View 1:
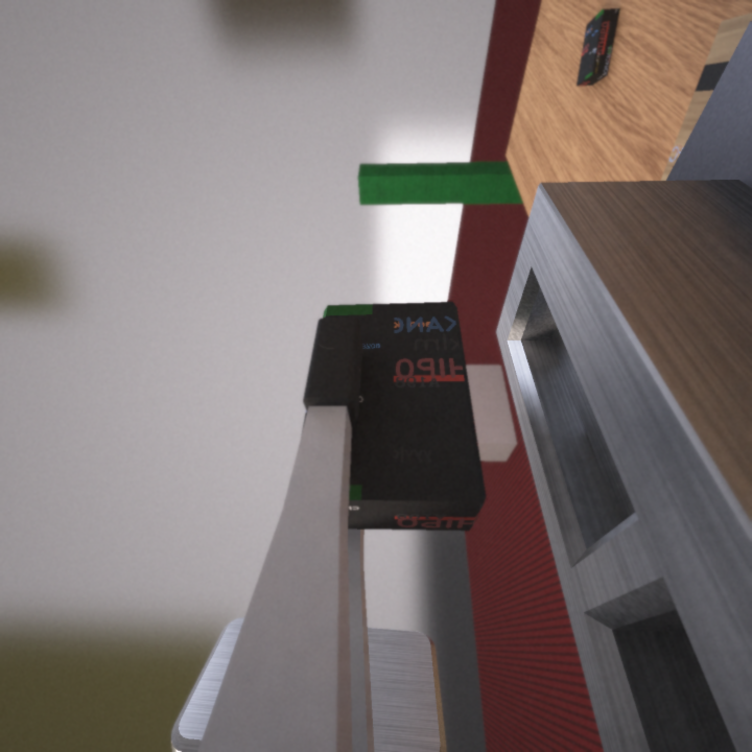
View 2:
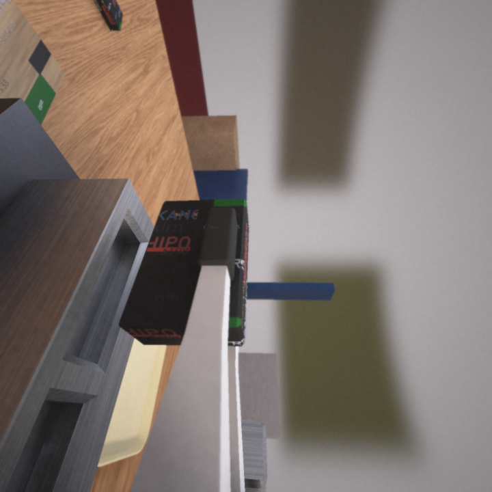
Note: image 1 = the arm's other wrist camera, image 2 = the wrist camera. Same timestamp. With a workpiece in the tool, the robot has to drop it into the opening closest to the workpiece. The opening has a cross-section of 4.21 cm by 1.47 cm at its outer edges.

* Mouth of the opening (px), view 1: [548, 396]
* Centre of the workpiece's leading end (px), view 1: [464, 403]
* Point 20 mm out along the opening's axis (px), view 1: [424, 395]
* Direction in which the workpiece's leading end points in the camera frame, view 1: [1.00, -0.02, -0.07]
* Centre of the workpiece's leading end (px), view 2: [152, 265]
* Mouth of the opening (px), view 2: [117, 284]
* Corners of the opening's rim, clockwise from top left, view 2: [129, 216], [145, 243], [104, 364], [71, 352]
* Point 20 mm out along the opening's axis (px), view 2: [182, 284]
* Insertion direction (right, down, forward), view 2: [-1.00, 0.00, 0.04]
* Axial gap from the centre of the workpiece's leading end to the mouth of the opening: 12.1 mm
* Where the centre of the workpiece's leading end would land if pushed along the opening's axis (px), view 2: [111, 265]
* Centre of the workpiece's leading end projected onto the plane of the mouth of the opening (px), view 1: [532, 404]
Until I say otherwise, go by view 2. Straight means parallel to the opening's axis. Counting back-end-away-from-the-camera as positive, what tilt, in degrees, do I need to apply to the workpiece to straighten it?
1.9 degrees
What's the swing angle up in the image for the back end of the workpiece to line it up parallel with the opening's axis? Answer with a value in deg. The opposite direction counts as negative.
-0.8
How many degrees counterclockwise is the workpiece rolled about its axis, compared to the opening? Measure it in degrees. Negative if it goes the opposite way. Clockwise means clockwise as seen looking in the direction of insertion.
-2.6
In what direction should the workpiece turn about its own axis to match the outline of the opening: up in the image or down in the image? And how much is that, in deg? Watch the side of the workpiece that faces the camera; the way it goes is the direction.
Down, 2.6°
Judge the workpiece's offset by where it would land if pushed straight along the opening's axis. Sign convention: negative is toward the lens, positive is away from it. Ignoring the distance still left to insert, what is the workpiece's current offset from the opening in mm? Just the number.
-3.8
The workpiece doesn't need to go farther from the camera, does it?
Yes, it does.
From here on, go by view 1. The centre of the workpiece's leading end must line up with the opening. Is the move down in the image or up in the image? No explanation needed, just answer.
Up
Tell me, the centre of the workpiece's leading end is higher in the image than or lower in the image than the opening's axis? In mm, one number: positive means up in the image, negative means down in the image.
-1.3
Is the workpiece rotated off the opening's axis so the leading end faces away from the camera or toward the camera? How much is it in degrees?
Toward, 1.5°
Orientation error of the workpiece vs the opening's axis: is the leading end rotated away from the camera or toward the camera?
Toward
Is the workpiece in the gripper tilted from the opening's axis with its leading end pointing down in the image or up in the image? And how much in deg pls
Up, 1.5°
